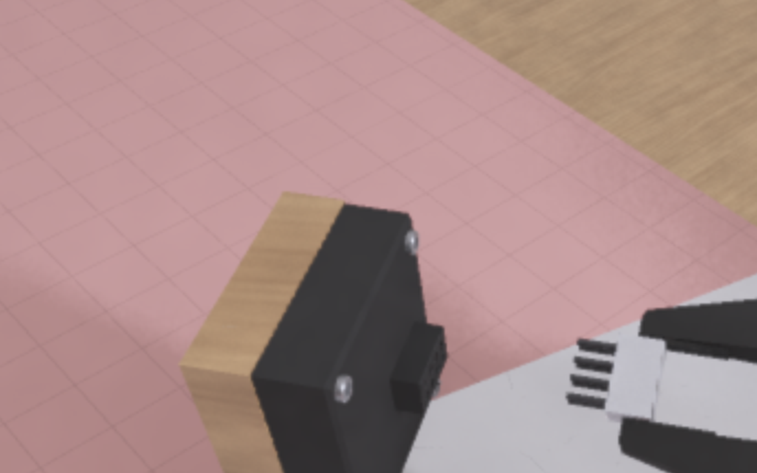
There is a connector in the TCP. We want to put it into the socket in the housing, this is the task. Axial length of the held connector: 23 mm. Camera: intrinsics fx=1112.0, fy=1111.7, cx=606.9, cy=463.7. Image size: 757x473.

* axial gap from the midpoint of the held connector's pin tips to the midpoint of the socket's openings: 41.9 mm
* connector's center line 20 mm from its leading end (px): [646, 382]
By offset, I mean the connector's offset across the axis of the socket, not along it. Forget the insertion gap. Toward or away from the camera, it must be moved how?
Away from the camera
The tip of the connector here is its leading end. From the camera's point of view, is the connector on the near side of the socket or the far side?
The near side.
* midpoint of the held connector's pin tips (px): [573, 371]
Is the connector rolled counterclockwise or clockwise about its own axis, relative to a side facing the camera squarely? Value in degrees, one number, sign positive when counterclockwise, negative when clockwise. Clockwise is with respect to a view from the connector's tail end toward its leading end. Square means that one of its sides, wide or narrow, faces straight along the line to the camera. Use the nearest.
-15
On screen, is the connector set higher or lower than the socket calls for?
higher
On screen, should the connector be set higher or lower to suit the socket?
lower
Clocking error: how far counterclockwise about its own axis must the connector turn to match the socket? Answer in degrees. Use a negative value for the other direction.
-27
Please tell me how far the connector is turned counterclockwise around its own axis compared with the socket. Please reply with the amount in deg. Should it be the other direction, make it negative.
+27
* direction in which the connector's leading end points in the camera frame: [-0.98, -0.17, 0.11]
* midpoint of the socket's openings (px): [434, 370]
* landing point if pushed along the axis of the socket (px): [423, 346]
